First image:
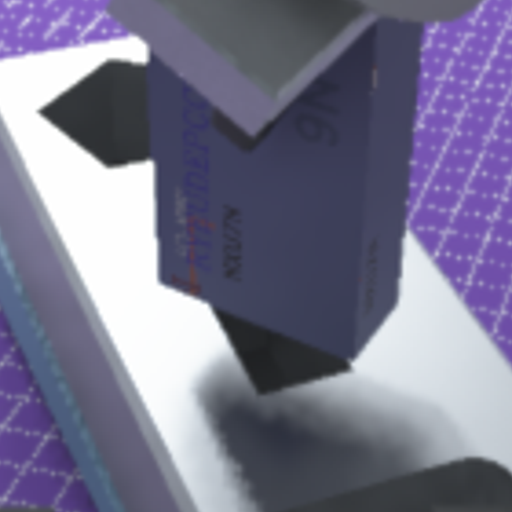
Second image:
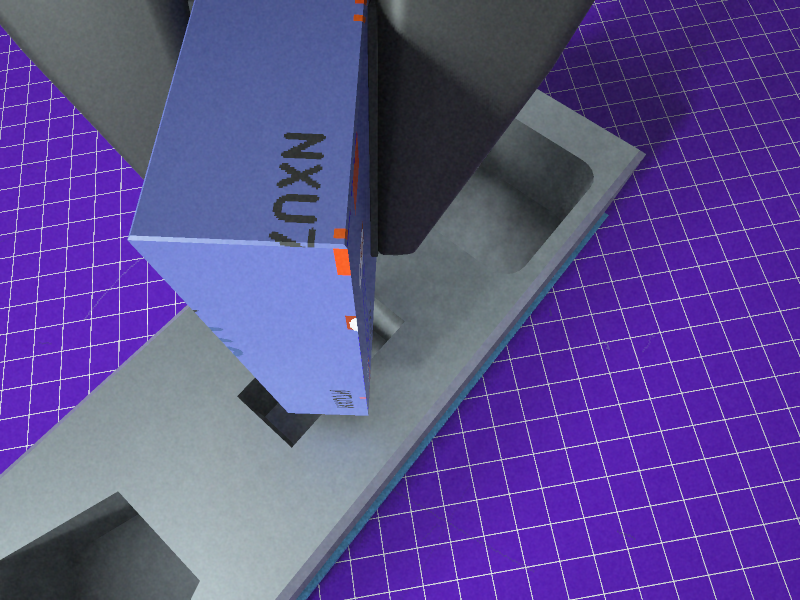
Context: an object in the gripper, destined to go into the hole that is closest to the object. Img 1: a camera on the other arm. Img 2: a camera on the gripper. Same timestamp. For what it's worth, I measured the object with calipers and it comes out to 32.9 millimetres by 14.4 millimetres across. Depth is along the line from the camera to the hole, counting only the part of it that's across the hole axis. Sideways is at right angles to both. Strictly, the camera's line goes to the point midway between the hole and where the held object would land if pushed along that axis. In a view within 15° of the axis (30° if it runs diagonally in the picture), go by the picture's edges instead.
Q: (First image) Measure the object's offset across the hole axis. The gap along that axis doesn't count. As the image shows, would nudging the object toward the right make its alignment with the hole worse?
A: Yes
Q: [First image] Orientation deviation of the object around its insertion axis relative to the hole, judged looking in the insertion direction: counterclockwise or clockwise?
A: counterclockwise
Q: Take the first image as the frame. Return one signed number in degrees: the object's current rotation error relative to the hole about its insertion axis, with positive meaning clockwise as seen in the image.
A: -38
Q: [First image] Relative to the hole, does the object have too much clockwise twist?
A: No.
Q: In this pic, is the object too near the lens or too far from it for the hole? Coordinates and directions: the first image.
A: Too near
